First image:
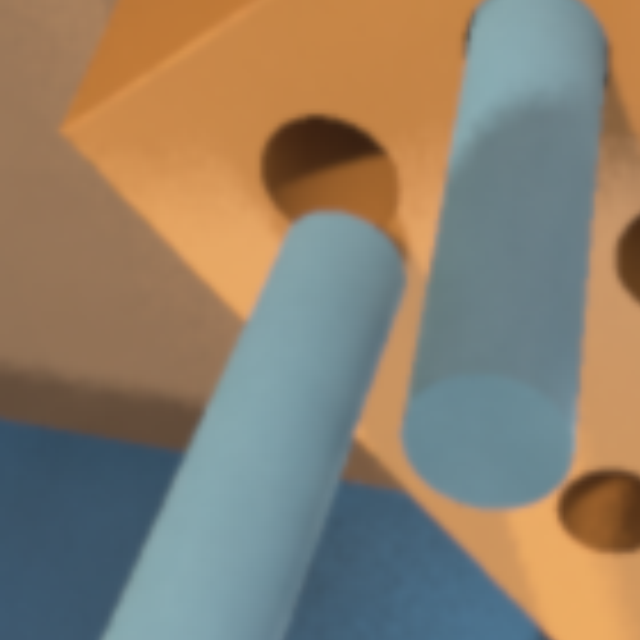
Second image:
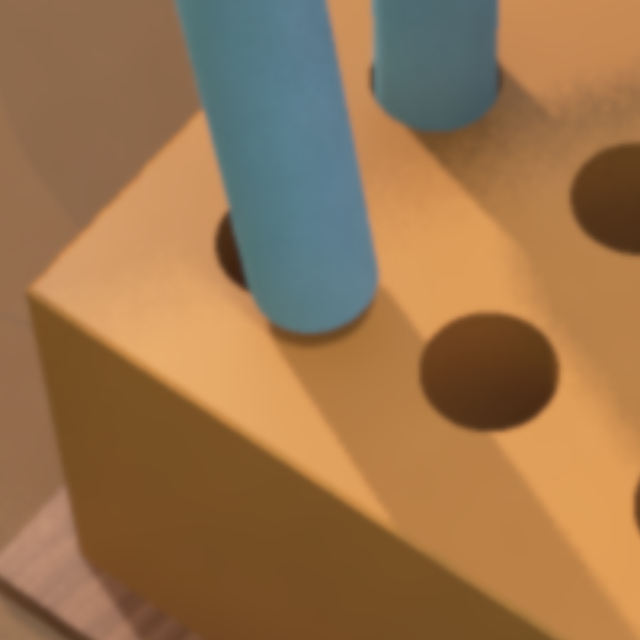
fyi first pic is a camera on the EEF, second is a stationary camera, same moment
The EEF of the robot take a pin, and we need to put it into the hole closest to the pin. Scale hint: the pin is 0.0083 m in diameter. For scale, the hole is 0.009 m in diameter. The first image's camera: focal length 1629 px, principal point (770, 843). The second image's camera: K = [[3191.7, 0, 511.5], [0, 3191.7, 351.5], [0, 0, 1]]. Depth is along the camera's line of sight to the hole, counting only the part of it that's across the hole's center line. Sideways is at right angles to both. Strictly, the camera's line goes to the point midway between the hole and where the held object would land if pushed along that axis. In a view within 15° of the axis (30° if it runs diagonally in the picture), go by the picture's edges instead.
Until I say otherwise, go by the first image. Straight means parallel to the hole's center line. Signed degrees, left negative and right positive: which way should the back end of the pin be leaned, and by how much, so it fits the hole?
+5°

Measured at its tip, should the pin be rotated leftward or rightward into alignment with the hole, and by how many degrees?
Leftward, 5°

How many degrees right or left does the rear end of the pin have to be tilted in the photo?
5° right.

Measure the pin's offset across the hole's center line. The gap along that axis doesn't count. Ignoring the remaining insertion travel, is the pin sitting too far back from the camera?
Yes.

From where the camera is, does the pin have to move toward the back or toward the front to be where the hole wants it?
front

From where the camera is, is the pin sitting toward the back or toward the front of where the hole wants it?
back

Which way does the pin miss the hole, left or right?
right

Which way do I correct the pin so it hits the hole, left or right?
left

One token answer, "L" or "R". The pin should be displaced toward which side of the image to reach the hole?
L
